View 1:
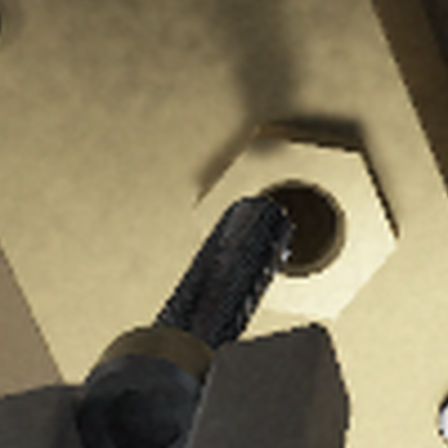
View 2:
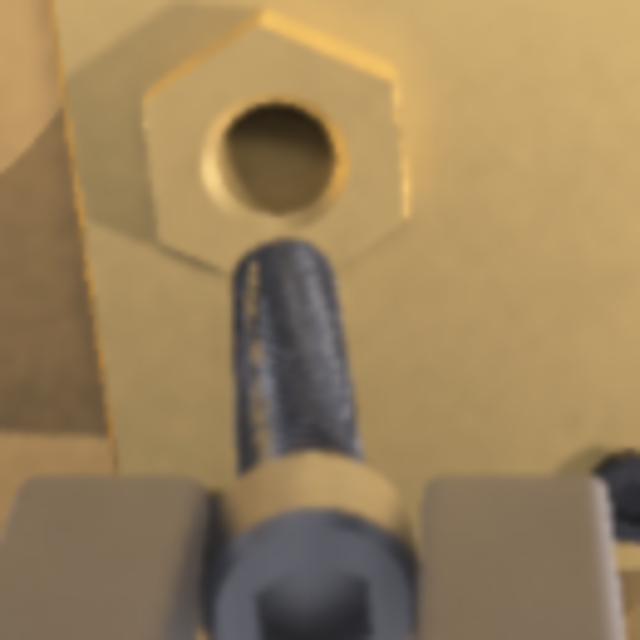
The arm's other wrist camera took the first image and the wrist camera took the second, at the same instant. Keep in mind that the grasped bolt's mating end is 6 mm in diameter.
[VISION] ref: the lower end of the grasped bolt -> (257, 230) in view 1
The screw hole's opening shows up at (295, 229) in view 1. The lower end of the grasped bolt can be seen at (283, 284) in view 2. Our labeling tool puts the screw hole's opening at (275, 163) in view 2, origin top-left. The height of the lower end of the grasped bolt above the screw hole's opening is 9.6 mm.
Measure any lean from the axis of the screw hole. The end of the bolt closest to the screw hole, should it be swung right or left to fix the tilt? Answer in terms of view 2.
It should be swung right.
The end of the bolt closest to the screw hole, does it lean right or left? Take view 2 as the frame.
It leans left.
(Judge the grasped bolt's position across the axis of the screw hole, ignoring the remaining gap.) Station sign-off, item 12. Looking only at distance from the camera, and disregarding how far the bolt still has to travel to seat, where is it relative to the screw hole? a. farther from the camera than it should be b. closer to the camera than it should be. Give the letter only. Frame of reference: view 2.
a
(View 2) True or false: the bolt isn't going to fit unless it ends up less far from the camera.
True
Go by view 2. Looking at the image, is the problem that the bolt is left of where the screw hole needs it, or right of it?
It's right of it.
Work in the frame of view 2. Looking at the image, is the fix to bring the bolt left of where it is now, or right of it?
The fix is to bring it left.
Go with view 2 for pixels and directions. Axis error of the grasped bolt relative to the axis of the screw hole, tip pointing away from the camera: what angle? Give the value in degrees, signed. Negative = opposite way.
0
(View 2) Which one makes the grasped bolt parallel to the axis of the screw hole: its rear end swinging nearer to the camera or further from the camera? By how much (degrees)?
0 deg
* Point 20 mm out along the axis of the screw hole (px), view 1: (272, 324)
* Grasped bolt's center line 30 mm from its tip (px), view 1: (163, 387)
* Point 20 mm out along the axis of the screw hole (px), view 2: (246, 284)
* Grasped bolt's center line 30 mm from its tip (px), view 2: (307, 546)
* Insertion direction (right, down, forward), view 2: [-0.04, -0.23, 0.97]
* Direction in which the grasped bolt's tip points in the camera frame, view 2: [-0.14, -0.26, 0.95]
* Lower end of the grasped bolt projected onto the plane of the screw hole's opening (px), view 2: (294, 226)
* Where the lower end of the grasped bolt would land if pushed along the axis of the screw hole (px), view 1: (269, 188)
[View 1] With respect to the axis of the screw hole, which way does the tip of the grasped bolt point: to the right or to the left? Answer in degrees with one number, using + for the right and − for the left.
+6
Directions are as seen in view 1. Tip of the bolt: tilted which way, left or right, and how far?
6° to the right
